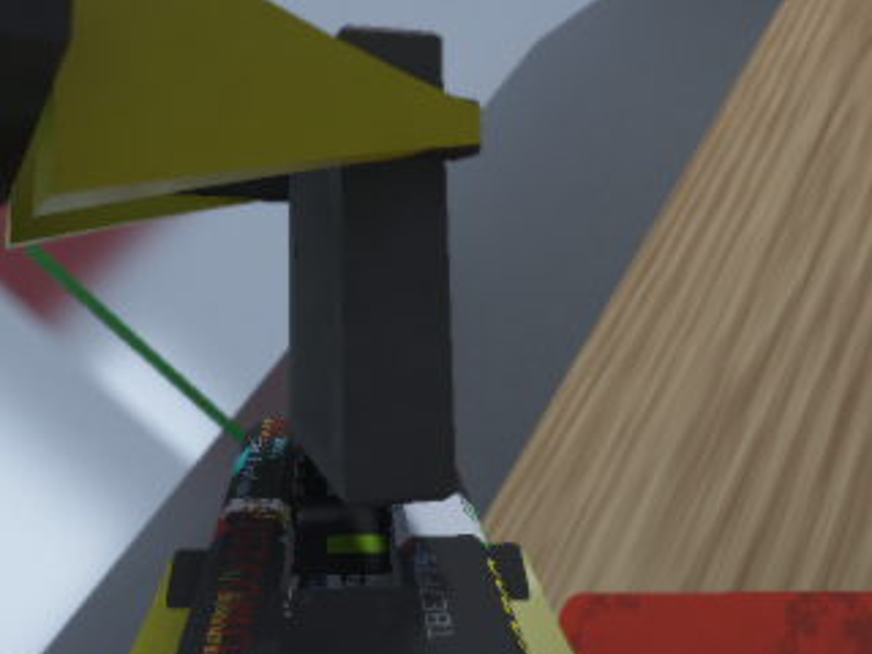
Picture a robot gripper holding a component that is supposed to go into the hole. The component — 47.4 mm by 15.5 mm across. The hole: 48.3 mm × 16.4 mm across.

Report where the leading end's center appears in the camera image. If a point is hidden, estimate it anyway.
(357, 463)

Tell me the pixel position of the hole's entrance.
(340, 490)

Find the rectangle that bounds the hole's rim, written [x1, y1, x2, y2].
[279, 430, 404, 581]

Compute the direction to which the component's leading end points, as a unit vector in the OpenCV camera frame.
[0.01, 0.99, -0.14]

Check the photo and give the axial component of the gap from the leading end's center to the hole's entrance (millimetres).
4.5

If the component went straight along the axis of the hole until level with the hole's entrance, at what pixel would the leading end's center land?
(357, 490)

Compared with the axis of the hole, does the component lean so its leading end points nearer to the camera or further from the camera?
Nearer

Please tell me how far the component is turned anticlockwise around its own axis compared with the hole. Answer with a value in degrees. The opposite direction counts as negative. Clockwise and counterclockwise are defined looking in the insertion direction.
13

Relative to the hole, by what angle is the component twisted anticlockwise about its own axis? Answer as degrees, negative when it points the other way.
13

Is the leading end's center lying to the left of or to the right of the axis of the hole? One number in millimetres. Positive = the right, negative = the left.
2.8

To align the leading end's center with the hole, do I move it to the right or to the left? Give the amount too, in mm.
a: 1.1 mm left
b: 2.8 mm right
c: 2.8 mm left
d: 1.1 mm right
c

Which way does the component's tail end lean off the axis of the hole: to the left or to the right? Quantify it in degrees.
0 deg

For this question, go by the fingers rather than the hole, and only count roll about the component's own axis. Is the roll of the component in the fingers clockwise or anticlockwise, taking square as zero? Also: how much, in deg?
15 deg clockwise
